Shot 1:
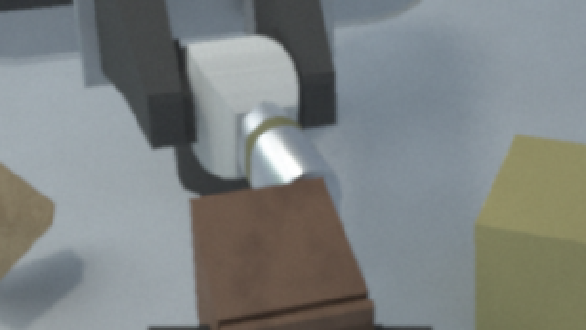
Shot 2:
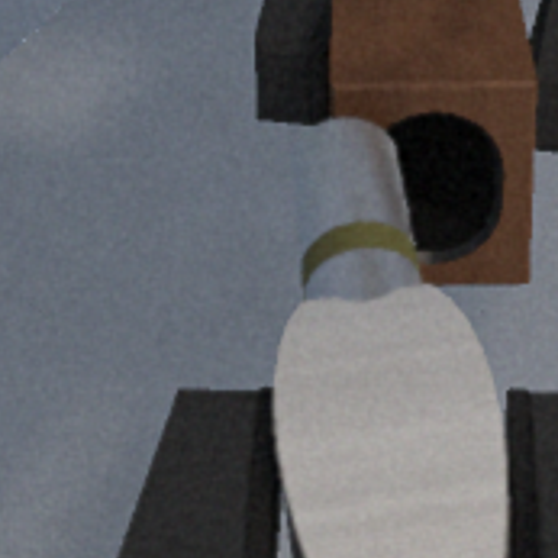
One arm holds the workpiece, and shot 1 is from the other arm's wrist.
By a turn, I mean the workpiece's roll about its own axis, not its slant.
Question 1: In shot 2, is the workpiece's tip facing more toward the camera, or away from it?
Away
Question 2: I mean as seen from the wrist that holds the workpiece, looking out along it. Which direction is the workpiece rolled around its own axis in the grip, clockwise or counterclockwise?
Counterclockwise
